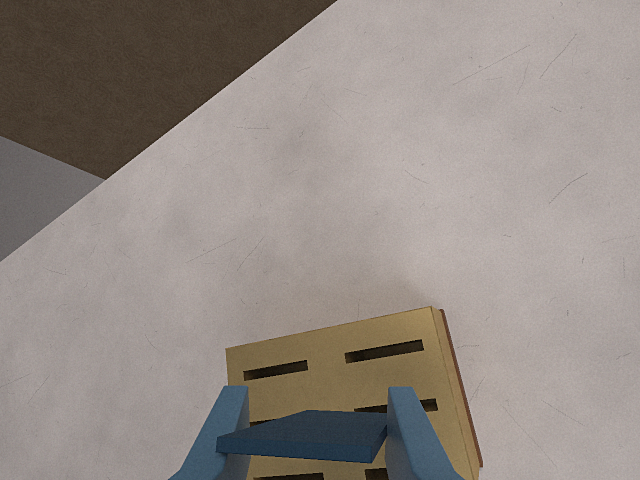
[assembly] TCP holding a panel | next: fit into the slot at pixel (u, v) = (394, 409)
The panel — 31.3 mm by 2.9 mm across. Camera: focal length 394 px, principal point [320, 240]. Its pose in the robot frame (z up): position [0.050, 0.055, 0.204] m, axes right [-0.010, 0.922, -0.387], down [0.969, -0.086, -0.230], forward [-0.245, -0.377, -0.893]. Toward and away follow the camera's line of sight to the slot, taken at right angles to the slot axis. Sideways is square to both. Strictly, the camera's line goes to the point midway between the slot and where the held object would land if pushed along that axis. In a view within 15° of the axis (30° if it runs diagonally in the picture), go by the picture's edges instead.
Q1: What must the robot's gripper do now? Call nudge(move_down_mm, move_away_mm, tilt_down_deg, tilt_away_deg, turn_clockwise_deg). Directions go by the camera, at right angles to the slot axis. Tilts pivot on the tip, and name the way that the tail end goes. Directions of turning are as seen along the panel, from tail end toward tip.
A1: nudge(6.0, -10.1, -1, 10, -10)

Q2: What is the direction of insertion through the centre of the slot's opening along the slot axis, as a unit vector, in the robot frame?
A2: [0.00, 0.00, -1.00]

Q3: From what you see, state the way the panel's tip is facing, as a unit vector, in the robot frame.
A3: [0.08, -0.16, -0.98]

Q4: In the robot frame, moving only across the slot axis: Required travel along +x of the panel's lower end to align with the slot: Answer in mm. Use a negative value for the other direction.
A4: -0.2

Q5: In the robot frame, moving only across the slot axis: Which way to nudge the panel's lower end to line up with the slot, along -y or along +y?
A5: +y

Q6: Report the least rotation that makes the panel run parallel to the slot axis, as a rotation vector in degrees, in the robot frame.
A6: [9, 5, 0]

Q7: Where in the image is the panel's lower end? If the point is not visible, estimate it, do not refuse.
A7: [349, 415]

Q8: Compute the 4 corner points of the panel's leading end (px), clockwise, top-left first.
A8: [307, 409], [394, 413], [394, 422], [307, 418]

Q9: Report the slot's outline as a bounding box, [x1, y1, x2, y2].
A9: [353, 398, 438, 420]

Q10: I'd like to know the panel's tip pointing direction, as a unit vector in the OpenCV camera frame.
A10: [0.23, 0.32, 0.92]

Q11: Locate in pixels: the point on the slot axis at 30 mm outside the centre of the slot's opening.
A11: [374, 424]

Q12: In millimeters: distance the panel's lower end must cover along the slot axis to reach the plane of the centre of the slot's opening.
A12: 19.2 mm

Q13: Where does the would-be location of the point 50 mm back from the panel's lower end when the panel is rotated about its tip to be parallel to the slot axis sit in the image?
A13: [284, 450]

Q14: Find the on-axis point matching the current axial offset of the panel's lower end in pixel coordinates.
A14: [382, 418]

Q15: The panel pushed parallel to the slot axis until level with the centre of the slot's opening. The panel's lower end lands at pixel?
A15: [365, 407]

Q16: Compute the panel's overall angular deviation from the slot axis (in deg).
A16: 10.2°
